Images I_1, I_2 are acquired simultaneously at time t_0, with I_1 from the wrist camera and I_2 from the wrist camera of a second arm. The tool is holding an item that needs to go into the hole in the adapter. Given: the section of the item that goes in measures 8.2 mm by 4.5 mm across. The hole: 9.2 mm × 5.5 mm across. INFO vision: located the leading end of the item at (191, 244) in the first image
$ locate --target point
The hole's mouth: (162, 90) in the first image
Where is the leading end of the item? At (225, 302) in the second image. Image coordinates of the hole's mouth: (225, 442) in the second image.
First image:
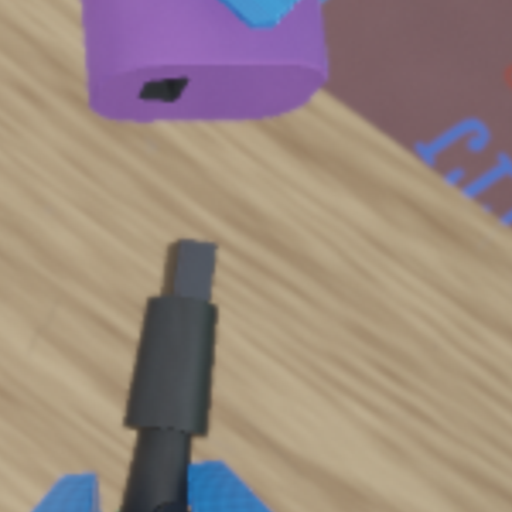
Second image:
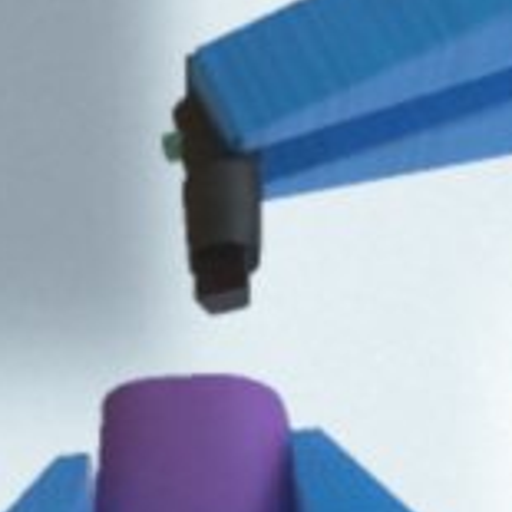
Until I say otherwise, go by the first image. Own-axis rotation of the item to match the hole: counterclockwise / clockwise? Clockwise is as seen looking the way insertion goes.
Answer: counterclockwise
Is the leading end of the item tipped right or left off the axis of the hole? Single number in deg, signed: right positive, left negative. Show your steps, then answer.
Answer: Leading end at (191, 244)
30 mm back along its center line: (156, 490)
If it were straight, that would be at (213, 491)
The difference has a component of 56.6 px left
At about 8.5 px/mm, that's 56.6 / 8.5 = 6.7 mm
Its rear end leans asin(6.7 / 30) = 13° that way, so its leading end points right
Answer: +13
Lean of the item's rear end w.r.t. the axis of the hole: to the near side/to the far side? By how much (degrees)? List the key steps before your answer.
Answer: If it were straight, the item would be seen about 77° from end-on
It's seen about 79° from end-on
Its rear end leans 79 - 77 = 2° to the far side, so its leading end points to the near side
Answer: 2 deg to the far side
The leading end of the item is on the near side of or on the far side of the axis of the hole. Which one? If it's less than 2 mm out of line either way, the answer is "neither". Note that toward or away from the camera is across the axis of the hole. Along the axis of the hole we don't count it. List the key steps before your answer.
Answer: The first image: leading end at (191, 244), hole at (162, 90)
The second image: leading end at (225, 302), hole at (225, 442)
Let g be the gap along the axis, d the offset away from the first image's camera, and s the offset to the right in the first image
s ≈ 1.8 mm
In the first image it looks 18.9 mm out along the axis: 0.95 g + 0.33 d = 18.9
In the second image it looks -0.5 mm across the axis (right is positive): -1.0 d + 0.04 s = -0.5
Solving: g = 19.7 mm, d = 0.6 mm
Answer: neither
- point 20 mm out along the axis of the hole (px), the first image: (176, 245)
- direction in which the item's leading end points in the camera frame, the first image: [0.12, -0.97, 0.20]
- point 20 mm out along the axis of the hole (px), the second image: (229, 308)
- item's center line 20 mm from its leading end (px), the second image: (222, 200)
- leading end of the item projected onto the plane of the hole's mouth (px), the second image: (222, 437)
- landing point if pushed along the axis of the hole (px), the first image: (176, 90)
